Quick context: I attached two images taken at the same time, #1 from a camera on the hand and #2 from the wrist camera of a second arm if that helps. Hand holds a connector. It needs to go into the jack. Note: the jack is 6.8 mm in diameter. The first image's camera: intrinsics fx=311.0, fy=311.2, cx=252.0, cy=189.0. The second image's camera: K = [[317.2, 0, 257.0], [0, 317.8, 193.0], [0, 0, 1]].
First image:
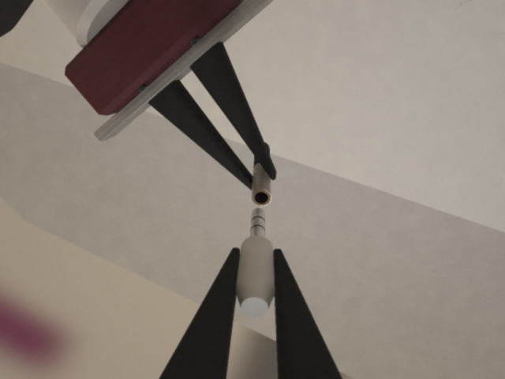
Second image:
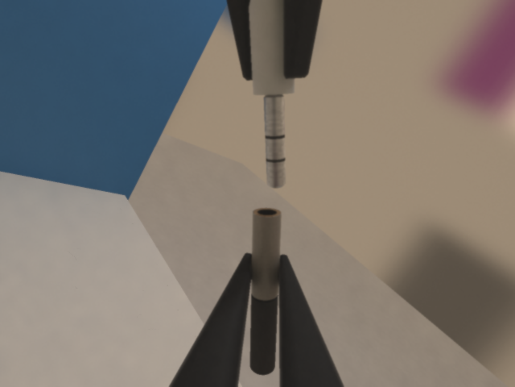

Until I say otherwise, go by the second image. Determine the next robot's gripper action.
Swing the connector's back end 4° right and 5° away from the camera, pivoting on its tip. Shift the connector 3 mm left and 2 mm towards the camera. Then guide it straight in.
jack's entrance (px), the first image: (261, 197)
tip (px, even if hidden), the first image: (258, 212)
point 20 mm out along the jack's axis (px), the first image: (260, 221)
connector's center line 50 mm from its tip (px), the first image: (255, 284)
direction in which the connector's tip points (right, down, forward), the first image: [0.04, -0.40, 0.91]
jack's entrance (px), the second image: (267, 212)
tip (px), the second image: (276, 186)
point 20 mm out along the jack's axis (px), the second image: (268, 154)
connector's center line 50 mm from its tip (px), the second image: (271, 20)
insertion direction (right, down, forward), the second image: [-0.02, 0.96, 0.26]
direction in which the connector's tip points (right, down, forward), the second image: [0.05, 0.94, 0.34]
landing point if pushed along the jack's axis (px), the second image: (275, 211)
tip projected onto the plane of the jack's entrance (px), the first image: (258, 202)
